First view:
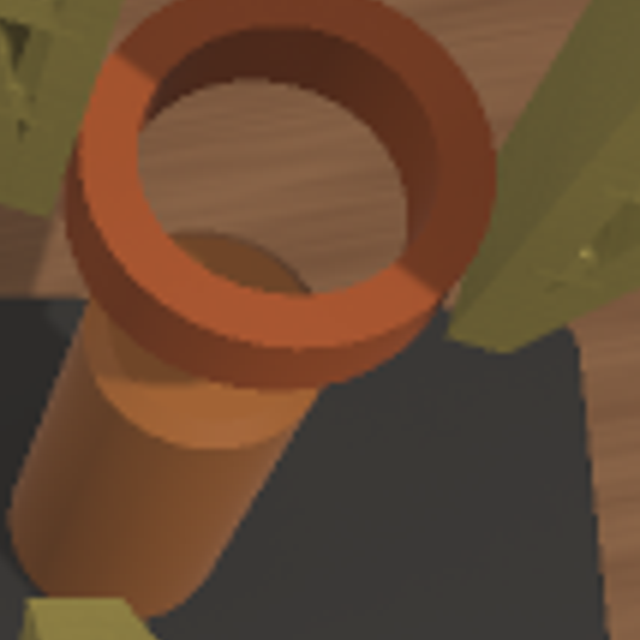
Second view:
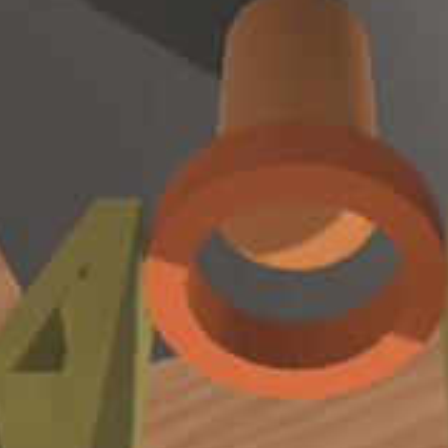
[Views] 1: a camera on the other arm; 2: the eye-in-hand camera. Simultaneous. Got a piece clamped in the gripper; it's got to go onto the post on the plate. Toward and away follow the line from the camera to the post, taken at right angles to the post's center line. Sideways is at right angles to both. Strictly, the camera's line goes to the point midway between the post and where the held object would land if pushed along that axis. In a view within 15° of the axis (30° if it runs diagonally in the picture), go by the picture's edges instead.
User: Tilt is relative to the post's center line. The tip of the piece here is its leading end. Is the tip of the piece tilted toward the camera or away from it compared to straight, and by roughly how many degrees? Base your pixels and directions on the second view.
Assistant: Toward the camera, 3°

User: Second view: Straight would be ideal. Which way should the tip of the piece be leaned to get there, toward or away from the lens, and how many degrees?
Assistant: Away from the lens, 3°

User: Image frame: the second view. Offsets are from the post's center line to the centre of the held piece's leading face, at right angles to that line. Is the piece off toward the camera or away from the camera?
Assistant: toward the camera

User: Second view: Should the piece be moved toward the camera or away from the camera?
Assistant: away from the camera
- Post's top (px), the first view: (210, 328)
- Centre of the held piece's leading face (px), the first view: (261, 209)
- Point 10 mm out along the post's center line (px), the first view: (244, 259)
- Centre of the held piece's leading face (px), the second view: (296, 242)
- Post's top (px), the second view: (296, 208)
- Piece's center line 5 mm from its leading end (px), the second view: (296, 276)
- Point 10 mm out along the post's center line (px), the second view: (296, 265)
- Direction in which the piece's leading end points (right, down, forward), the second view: [0.00, -0.65, 0.76]
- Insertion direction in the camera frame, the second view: [0.00, -0.62, 0.79]
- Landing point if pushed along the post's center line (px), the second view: (296, 180)
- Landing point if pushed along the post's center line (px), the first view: (223, 288)

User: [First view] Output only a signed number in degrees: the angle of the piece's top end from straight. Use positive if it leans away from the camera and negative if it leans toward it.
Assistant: -3

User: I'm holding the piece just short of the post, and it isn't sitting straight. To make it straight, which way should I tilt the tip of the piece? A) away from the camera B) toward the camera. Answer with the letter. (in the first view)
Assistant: B
